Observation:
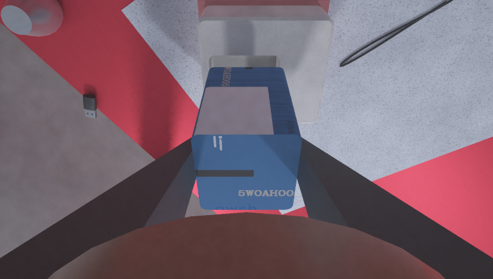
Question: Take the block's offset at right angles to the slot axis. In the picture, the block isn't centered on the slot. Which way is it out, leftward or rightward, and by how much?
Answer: Rightward, 1.6 mm
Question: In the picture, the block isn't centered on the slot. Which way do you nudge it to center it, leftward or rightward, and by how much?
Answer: Leftward, 1.6 mm
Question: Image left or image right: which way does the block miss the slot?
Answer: Image right
